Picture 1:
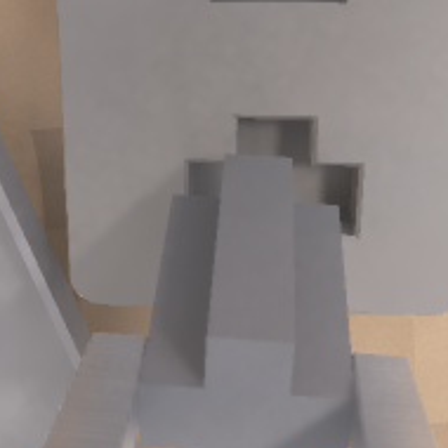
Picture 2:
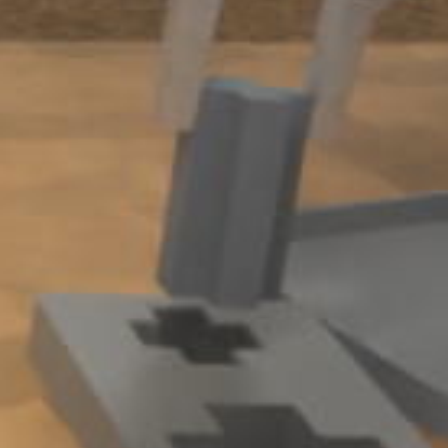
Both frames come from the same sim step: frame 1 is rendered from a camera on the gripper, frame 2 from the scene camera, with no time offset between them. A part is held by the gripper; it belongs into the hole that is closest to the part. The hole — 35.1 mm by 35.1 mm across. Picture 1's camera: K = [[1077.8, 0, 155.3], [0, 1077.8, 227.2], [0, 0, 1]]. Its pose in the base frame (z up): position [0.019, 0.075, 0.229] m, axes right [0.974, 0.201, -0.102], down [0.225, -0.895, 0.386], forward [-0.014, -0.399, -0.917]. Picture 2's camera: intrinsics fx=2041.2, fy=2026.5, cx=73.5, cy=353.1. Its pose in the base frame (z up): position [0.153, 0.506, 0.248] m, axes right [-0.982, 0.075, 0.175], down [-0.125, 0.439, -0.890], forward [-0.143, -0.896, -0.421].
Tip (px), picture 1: (253, 227)
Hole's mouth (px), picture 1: (272, 200)
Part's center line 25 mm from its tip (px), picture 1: (249, 300)
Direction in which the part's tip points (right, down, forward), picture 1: [0.10, -0.52, 0.85]
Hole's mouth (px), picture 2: (196, 334)
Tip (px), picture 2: (217, 291)
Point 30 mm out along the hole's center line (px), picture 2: (218, 237)
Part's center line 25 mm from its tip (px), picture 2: (230, 205)
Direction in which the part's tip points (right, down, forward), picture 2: [-0.13, 0.95, 0.29]
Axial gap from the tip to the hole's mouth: 13 mm
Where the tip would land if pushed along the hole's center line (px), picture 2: (207, 333)
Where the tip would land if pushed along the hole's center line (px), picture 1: (254, 203)
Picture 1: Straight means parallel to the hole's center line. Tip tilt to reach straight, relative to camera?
9° away from the camera.
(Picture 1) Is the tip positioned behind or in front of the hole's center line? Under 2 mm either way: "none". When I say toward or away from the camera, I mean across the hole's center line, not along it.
none
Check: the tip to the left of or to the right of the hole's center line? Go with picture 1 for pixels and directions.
Left
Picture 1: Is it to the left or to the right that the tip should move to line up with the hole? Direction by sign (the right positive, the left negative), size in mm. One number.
4
